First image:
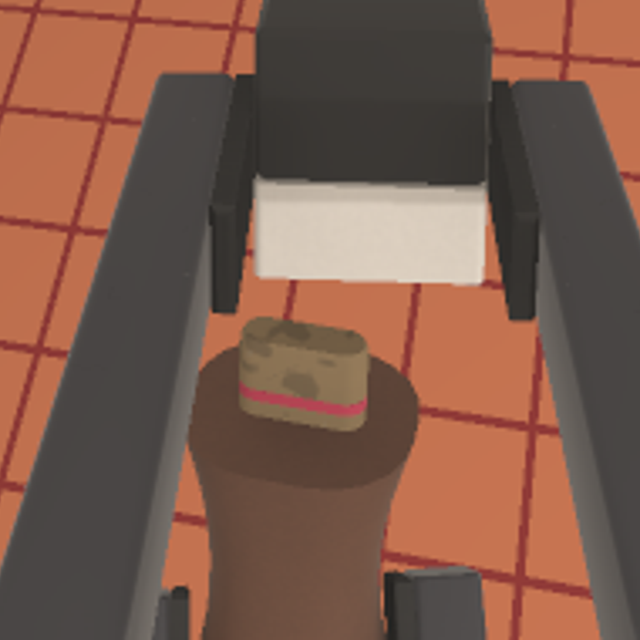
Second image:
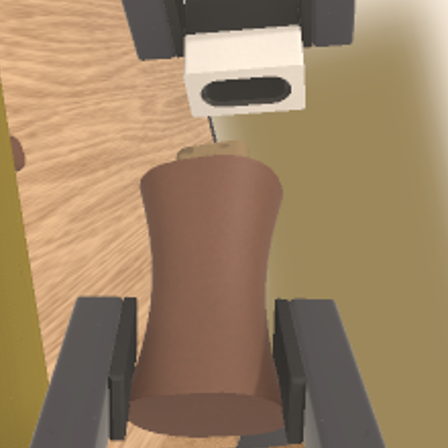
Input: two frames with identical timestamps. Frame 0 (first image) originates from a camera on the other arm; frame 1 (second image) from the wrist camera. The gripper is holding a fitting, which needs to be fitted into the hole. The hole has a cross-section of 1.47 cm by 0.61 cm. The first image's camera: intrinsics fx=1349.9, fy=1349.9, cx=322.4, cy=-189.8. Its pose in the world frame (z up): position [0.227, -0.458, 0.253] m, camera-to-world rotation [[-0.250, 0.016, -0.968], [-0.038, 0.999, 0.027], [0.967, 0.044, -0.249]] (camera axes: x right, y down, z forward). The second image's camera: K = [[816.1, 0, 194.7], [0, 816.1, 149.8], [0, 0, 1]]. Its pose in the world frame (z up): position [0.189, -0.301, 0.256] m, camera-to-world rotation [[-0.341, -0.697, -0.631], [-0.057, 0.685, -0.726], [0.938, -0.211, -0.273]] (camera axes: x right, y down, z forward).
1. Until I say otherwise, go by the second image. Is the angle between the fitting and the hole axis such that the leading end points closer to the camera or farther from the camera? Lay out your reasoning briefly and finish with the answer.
Leading end at [212, 150]
30 mm back along its center line: [208, 313]
If it were straight, that would be at [213, 311]
The difference has a component of 2.6 px farther from the camera
At about 2.8 px/mm, that's 2.6 / 2.8 = 0.9 mm
Its back end leans asin(0.9 / 30) = 2° that way, so its leading end points closer to the camera
So: closer
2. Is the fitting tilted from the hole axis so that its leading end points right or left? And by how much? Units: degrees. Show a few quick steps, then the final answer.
Leading end at [212, 150]
30 mm back along its center line: [208, 313]
If it were straight, that would be at [213, 311]
The difference has a component of 5.0 px left
At about 6.6 px/mm, that's 5.0 / 6.6 = 0.8 mm
Its back end leans asin(0.8 / 30) = 2° that way, so its leading end points right
So: right, 2°
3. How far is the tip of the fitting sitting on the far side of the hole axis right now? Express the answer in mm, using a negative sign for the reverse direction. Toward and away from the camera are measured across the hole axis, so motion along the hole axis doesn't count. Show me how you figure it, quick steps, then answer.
The second image: leading end at [212, 150], hole at [245, 92]
The first image: leading end at [304, 335], hole at [369, 245]
Let g be the gap along the axis, d the offset away from the second image's camera, and s the offset to the right in the second image
s ≈ -6.0 mm
In the second image it looks 9.8 mm out along the axis: 0.77 g + 0.64 d + 0.02 s = 9.8
In the first image it looks 8.7 mm out along the axis: 0.86 g - 0.5 d - 0.05 s = 8.7
Solving: g = 11.0 mm, d = 2.2 mm
So: +2.2
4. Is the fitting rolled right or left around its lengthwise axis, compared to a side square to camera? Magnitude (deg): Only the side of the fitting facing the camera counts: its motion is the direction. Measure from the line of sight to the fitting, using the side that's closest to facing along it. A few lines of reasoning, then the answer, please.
Across its leading end, its midline runs from [179, 155] to [246, 145]
Square to the camera, that would run from [177, 149] to [247, 151]
So it's rolled about 18° left
So: left, 18°
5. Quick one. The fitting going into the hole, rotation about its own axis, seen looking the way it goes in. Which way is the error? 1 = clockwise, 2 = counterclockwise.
2
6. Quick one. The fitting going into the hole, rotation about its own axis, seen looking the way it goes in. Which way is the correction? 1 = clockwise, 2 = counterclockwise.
1
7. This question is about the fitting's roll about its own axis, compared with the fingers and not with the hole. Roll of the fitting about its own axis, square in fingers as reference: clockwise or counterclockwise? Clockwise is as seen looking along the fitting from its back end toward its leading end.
counterclockwise
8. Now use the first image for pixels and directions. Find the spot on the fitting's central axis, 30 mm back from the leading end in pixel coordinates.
[294, 587]
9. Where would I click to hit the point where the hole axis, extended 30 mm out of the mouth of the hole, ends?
[363, 516]
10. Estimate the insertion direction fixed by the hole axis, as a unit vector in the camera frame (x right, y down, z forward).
[0.01, -0.98, -0.22]
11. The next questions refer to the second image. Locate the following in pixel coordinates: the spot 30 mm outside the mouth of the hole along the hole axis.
[250, 239]
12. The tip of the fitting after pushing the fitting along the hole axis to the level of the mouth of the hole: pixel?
[212, 100]
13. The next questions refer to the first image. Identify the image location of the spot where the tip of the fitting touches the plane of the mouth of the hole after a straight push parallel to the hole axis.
[305, 234]
